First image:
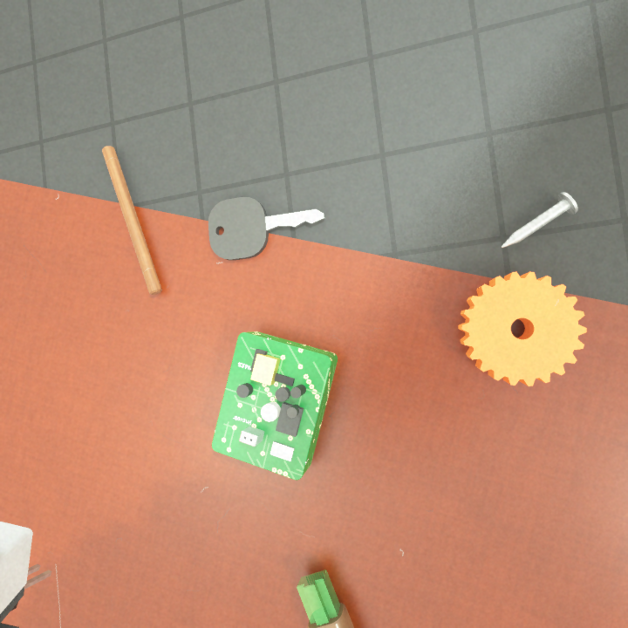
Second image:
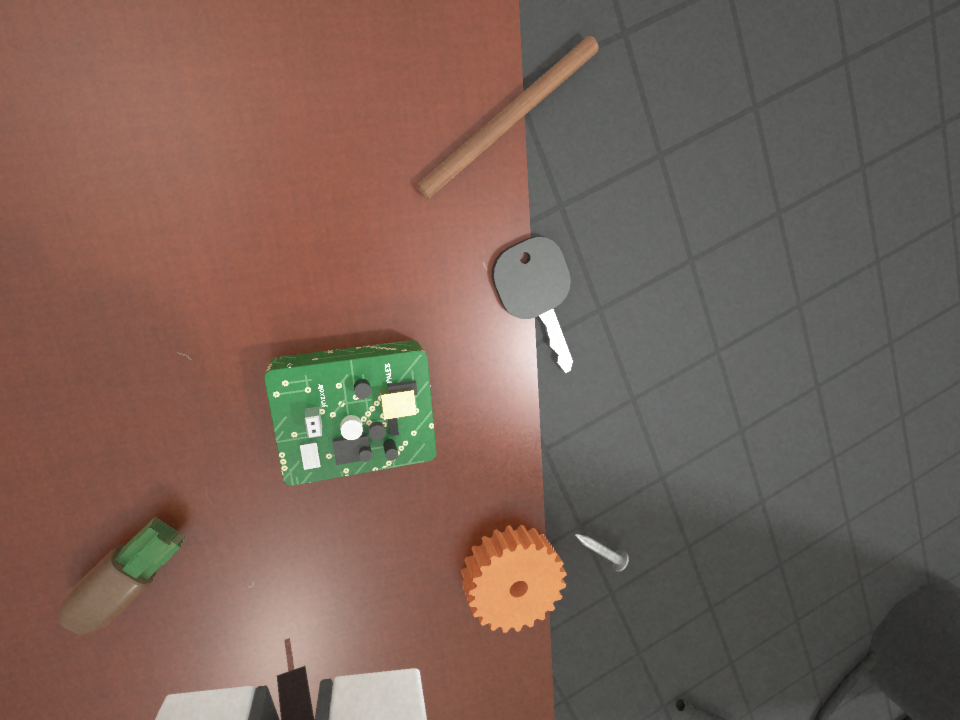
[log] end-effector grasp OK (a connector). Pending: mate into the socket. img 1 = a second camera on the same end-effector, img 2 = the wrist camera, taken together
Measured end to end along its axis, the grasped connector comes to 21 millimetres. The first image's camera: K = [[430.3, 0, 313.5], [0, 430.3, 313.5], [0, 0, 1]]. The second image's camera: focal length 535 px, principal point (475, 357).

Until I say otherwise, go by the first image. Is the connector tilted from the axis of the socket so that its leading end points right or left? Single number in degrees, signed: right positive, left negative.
-1
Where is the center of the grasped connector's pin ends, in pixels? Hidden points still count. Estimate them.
(43, 569)
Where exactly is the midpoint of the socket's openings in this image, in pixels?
(247, 439)
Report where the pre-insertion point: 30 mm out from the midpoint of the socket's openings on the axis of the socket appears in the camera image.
(211, 464)
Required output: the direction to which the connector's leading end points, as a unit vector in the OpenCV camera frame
[0.20, 0.18, 0.96]
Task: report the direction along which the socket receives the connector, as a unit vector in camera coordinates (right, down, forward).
[0.23, 0.02, 0.97]
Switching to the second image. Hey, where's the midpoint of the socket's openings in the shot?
(313, 427)
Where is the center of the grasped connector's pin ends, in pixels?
(288, 648)
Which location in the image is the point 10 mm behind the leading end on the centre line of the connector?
(296, 704)
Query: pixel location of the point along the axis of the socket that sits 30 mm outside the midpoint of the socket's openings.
(310, 474)
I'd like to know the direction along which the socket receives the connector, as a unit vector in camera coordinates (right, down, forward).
[-0.26, -0.26, 0.93]
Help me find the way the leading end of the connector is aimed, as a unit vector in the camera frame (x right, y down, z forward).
[-0.40, -0.23, 0.89]
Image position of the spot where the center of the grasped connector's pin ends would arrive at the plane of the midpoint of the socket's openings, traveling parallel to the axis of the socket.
(309, 418)
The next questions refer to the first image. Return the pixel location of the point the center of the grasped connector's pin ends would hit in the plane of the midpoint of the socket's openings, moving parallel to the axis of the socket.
(240, 438)
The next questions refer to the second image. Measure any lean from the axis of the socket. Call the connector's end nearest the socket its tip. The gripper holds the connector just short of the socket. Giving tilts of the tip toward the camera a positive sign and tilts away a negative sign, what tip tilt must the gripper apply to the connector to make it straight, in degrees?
+3°
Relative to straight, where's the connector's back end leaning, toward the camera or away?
It's leaning toward the camera.
